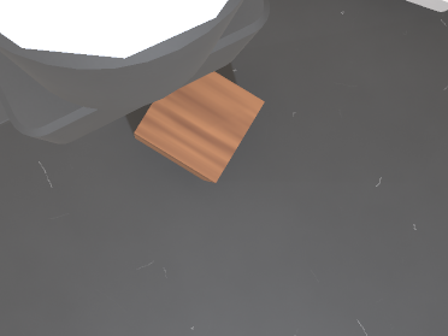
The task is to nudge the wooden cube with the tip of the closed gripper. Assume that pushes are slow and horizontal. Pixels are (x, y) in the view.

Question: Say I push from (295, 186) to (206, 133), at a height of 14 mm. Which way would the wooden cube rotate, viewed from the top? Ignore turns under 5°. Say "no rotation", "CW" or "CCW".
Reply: no rotation
